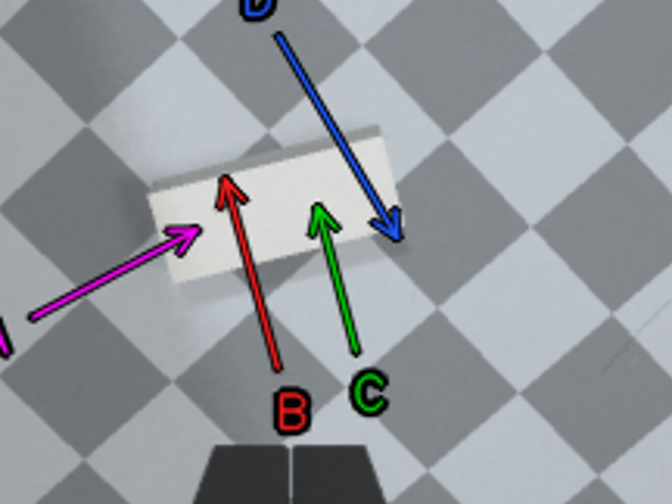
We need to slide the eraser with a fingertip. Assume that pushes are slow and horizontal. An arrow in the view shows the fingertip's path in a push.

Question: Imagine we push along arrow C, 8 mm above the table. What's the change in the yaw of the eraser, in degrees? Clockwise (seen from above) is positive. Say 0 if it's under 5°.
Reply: -19
